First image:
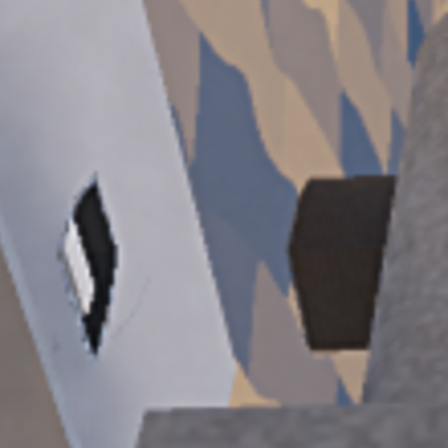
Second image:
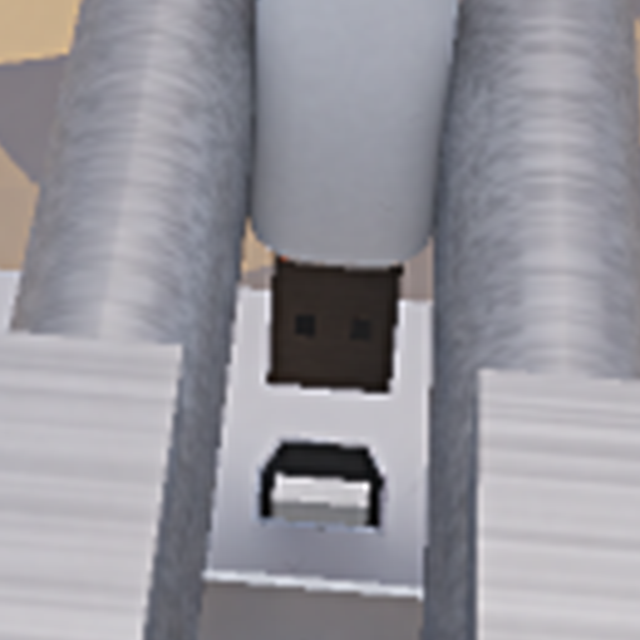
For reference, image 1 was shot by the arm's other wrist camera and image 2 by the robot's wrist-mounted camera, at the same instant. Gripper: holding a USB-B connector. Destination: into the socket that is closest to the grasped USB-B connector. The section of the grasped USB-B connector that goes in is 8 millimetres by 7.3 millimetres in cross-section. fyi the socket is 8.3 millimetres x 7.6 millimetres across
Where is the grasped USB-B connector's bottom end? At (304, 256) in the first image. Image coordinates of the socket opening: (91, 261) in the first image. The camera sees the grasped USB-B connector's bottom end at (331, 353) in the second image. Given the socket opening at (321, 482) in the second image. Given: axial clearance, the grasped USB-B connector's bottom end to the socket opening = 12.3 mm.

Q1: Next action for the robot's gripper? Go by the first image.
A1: It's lined up and straight, so push it straight in.
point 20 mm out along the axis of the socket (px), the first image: (439, 251)
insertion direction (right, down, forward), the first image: [-1.00, 0.03, 0.03]
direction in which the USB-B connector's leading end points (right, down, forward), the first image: [-1.00, 0.03, 0.03]
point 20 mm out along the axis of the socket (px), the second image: (338, 263)
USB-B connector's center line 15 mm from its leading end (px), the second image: (344, 176)
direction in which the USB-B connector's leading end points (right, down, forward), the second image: [-0.01, 0.77, 0.64]
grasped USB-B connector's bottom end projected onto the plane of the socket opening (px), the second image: (321, 484)
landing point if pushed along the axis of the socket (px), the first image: (91, 263)
